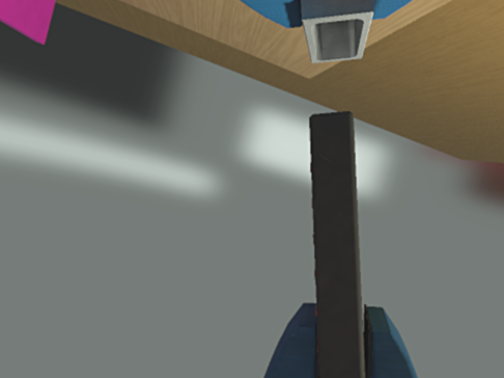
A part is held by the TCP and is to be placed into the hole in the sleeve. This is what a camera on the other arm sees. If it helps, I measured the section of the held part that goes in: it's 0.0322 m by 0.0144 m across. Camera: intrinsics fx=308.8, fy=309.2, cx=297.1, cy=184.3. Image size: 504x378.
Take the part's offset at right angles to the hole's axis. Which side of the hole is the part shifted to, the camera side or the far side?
The far side, 2.8 mm.

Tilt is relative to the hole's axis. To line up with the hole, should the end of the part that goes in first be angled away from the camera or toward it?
toward

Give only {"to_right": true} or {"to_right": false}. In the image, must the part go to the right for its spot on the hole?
{"to_right": true}
